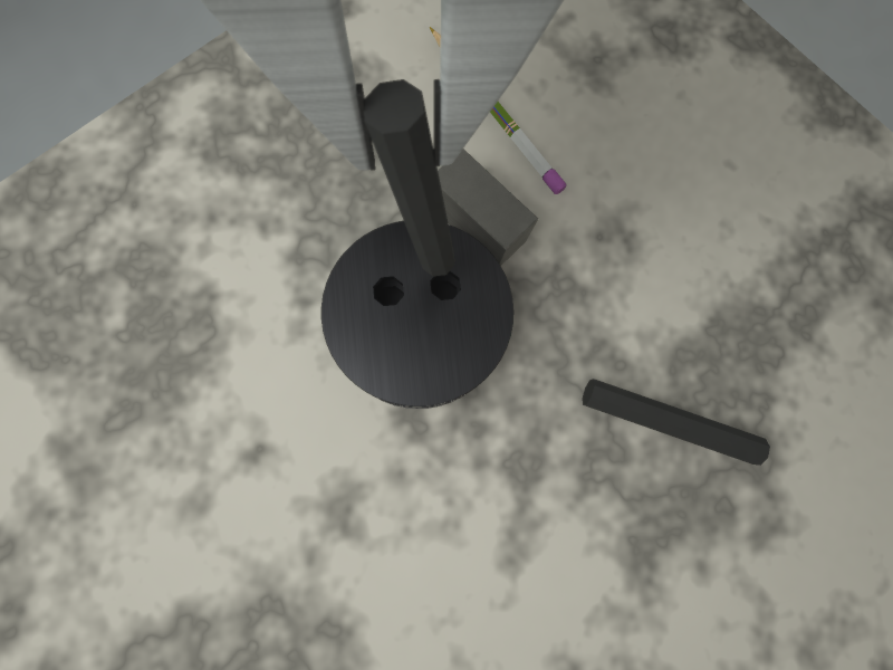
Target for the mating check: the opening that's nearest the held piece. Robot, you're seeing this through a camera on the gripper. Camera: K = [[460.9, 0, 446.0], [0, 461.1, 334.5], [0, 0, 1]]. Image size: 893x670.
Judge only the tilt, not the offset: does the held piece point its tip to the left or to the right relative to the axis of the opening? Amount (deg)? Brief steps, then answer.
Tip at (438, 260)
50 mm back along its center line: (422, 205)
If it were straight, that would be at (442, 210)
The difference has a component of 21.0 px to the left
At about 2.86 px/mm, that's 21.0 / 2.86 = 7.3 mm
Its tail end leans asin(7.3 / 50) = 8° that way, so its tip points to the right
Answer: Right, 8 deg
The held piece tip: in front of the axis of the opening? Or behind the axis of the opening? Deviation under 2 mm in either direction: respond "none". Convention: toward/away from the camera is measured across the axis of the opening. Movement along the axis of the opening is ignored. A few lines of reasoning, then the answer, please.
Tip at (438, 260), opening at (445, 285)
Gap along the axis ≈ 25.2 mm
Pushed straight in, it lands at (436, 277)
Its miss has a component of 6.7 px away from the viewer
Scale that way ≈ 1.89 px/mm
Offset = 6.7 / 1.89 = 3.5 mm
Answer: Behind
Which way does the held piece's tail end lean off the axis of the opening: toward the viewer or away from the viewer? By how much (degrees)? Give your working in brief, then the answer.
Tip at (438, 260)
50 mm back along its center line: (422, 205)
If it were straight, that would be at (442, 210)
The difference has a component of 3.2 px away from the viewer
At about 2.66 px/mm, that's 3.2 / 2.66 = 1.2 mm
Its tail end leans asin(1.2 / 50) = 1° that way, so its tip points toward the viewer
Answer: Away, 1 deg
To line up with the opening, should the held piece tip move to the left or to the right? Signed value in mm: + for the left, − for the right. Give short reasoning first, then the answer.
Tip at (438, 260), opening at (445, 285)
Gap along the axis ≈ 25.2 mm
Pushed straight in, it lands at (436, 277)
Its miss has a component of 9.5 px to the left
Scale that way ≈ 1.97 px/mm
Offset = 9.5 / 1.97 = 4.8 mm
Answer: -4.8
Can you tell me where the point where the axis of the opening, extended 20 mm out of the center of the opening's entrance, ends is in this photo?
(447, 272)
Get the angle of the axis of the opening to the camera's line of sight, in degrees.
17 deg
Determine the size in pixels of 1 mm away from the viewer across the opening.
1.9
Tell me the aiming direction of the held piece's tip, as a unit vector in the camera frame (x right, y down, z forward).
[0.10, 0.23, 0.97]
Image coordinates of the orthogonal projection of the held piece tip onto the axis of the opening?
(448, 269)
